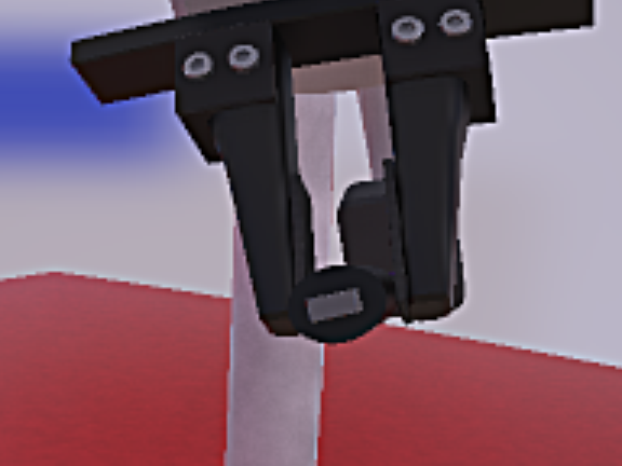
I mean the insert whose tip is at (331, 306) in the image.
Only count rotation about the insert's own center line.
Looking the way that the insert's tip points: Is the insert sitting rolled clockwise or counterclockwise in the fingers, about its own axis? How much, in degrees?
6° clockwise
